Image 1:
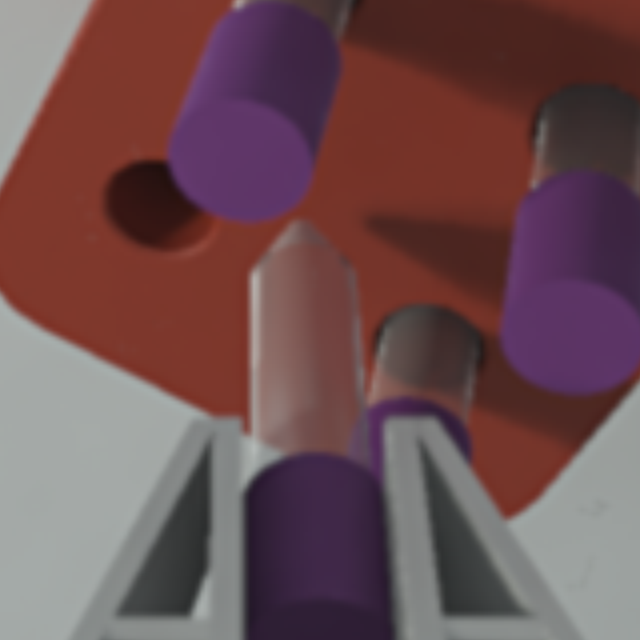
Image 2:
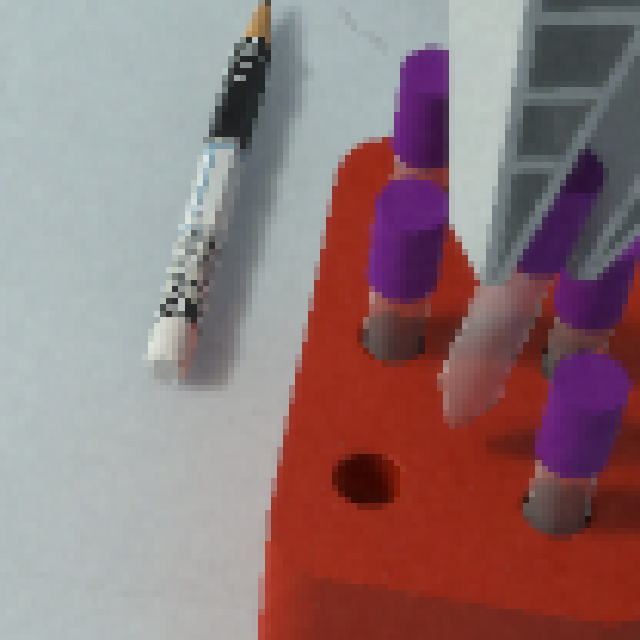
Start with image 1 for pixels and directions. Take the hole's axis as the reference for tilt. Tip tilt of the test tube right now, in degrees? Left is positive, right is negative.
+10°

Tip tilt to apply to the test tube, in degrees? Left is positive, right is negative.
-10°

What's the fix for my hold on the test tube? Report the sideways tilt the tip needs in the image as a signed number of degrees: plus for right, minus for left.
10°

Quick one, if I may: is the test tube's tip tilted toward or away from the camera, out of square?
Away

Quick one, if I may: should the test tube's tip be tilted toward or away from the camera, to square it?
Toward

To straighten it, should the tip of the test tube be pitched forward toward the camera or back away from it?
The tip should be pitched forward toward the camera.

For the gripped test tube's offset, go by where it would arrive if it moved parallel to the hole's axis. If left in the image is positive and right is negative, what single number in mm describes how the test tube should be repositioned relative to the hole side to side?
+12 mm

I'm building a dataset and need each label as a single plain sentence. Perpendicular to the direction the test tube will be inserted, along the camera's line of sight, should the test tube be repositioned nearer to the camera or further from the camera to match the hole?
It should be repositioned further from the camera.

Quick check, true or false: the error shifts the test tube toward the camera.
True

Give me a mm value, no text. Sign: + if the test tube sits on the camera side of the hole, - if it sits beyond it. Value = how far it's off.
6
